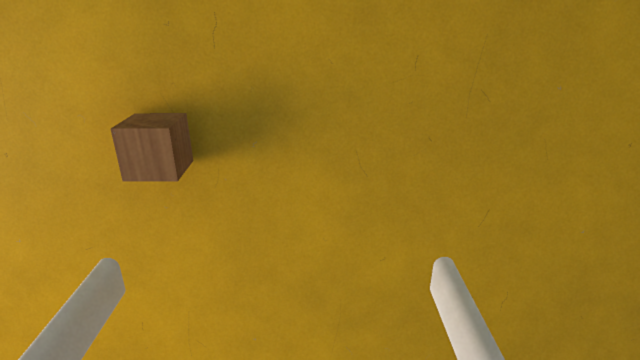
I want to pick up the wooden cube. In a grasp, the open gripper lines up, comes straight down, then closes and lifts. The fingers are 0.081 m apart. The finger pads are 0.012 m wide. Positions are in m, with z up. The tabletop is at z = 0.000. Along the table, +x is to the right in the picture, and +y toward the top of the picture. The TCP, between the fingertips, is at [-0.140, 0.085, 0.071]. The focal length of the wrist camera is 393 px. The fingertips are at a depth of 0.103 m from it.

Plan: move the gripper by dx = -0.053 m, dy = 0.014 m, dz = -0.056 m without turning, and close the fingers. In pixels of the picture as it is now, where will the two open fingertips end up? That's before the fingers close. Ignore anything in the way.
[39, 150] and [256, 150]

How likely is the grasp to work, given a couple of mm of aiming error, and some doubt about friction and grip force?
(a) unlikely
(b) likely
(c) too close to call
b
